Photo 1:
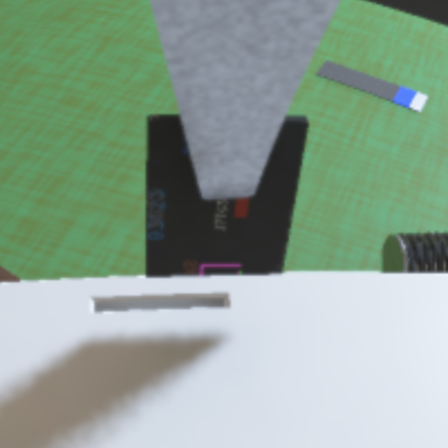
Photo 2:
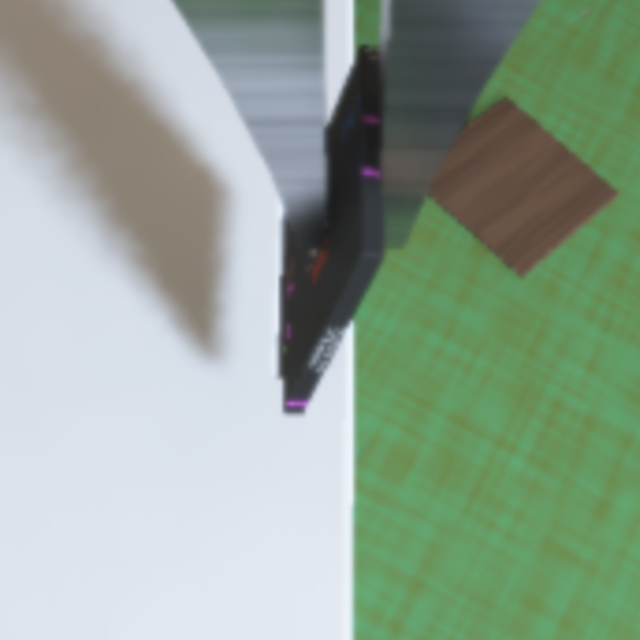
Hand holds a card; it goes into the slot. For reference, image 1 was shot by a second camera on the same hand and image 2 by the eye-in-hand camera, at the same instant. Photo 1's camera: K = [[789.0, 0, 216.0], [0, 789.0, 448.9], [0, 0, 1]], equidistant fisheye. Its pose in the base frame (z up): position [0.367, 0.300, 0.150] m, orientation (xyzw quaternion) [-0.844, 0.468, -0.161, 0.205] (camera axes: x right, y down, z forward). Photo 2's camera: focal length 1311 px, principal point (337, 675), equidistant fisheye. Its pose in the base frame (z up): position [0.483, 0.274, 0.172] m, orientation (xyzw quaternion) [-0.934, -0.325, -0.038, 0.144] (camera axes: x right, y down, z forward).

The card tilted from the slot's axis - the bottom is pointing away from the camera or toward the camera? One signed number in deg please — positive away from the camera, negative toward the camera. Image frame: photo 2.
-1

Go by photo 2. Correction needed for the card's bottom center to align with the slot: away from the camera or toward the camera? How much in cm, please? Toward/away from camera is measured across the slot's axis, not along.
away, 0.9 cm

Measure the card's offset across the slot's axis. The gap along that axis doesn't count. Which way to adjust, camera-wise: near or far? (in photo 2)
Far.

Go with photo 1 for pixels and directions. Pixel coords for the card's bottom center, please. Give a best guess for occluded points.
(214, 272)

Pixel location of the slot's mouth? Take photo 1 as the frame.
(160, 302)

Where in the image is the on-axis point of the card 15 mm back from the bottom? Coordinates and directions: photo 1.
(220, 205)

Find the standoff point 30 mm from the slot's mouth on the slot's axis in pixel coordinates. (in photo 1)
(165, 176)

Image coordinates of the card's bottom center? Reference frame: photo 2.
(294, 317)

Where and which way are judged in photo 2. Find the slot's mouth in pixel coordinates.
(290, 284)

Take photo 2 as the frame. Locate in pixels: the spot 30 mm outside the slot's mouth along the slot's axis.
(331, 129)

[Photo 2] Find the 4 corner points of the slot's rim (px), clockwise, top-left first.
(283, 199), (302, 201), (298, 376), (277, 374)

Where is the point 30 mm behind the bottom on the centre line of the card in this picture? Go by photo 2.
(366, 156)

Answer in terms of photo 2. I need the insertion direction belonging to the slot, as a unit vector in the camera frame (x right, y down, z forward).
[-0.16, 0.24, 0.96]

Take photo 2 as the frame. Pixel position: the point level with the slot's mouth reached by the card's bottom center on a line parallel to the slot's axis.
(284, 351)

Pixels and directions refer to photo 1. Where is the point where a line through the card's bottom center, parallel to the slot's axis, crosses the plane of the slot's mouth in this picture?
(210, 302)

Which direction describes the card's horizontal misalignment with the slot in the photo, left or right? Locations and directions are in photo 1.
Right

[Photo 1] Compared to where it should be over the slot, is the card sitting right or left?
right
